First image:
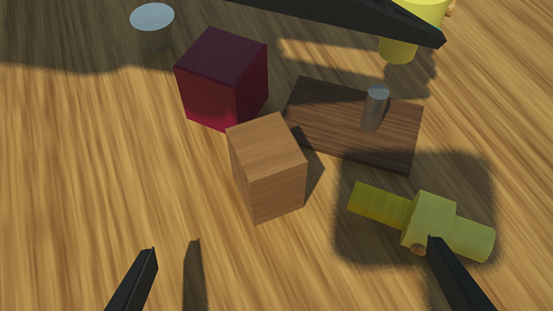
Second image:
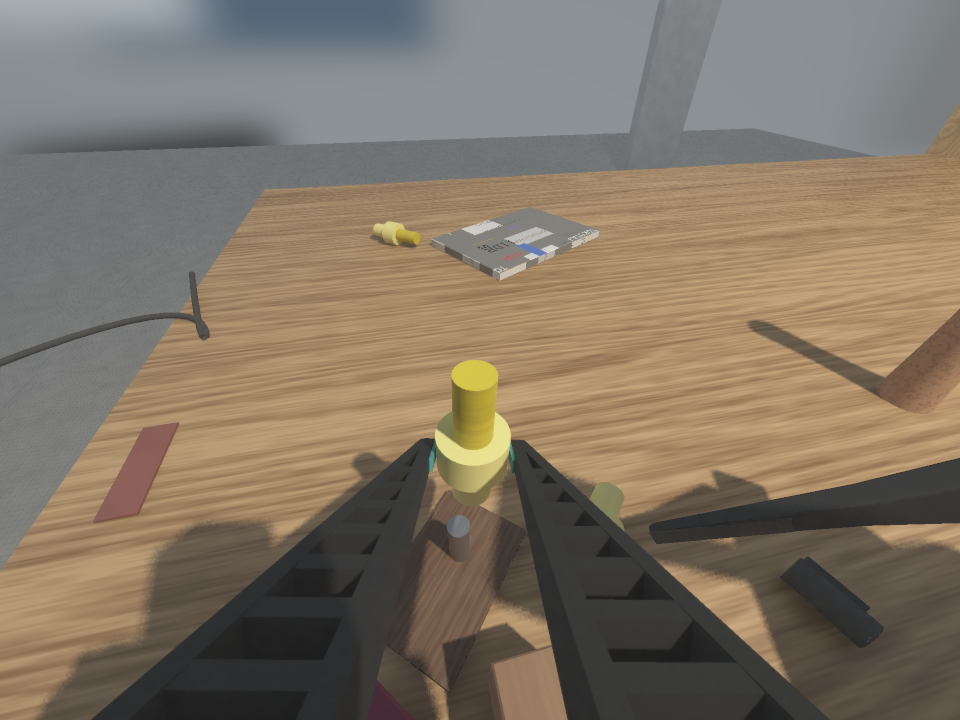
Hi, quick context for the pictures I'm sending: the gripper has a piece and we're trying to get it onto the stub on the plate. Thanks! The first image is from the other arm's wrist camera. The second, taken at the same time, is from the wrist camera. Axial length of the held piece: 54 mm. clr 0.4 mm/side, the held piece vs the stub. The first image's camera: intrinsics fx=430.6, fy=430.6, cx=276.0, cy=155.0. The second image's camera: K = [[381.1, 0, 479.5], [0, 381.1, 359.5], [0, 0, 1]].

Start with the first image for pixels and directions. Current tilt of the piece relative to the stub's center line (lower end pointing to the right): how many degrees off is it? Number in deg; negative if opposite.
-1.3

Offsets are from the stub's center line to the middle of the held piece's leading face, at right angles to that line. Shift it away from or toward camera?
Away

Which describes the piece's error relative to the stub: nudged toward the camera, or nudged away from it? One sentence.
It's nudged toward the camera.

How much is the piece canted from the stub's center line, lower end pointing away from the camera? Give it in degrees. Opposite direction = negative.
0.9
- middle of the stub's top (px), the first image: (378, 91)
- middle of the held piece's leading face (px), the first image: (396, 52)
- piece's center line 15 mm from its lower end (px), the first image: (406, 19)
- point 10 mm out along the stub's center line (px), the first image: (383, 75)
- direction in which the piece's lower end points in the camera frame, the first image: [-0.01, 0.55, 0.83]
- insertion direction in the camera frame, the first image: [0.00, 0.57, 0.82]
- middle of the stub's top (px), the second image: (458, 525)
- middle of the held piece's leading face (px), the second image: (471, 488)
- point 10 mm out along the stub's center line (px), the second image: (457, 513)
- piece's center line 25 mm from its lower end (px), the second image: (472, 443)
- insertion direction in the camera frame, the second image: [-0.01, 0.77, 0.64]
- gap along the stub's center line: 0.0274 m
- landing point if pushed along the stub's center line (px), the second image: (471, 526)
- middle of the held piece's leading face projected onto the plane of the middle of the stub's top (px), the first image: (381, 101)

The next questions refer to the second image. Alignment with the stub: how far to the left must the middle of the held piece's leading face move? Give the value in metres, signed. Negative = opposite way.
0.0053
